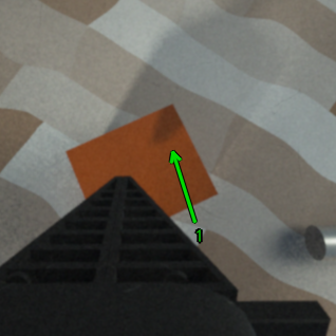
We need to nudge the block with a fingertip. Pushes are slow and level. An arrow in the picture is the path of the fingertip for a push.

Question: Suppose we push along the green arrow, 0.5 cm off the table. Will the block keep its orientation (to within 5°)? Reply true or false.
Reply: false
